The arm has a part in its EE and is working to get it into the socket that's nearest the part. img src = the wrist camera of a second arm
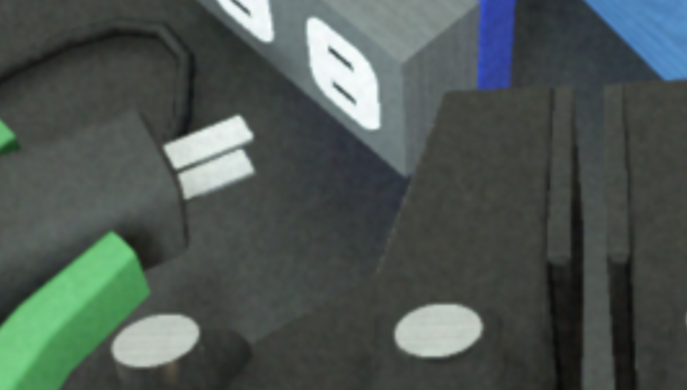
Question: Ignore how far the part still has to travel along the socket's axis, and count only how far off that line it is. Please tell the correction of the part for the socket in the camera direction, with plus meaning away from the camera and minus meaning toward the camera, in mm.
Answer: -3 mm
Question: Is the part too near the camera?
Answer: No
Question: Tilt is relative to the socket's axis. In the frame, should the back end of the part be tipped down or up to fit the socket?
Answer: down
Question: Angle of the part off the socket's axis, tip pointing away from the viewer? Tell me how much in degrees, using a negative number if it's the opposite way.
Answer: -4.5
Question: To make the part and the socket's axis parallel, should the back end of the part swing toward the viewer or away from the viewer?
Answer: Toward
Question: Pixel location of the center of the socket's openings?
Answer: [342, 75]
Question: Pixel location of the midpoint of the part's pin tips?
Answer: [248, 144]
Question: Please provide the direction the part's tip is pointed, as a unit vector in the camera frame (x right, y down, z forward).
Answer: [0.85, -0.36, 0.38]
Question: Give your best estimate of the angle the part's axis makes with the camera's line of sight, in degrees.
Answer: 77.7 deg
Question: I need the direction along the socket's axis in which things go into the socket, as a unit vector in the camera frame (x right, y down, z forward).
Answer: [0.69, -0.57, 0.44]
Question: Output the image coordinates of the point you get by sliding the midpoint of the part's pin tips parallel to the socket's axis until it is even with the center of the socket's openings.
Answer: [336, 76]
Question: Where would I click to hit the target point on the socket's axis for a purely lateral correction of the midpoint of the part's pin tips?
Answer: [253, 144]
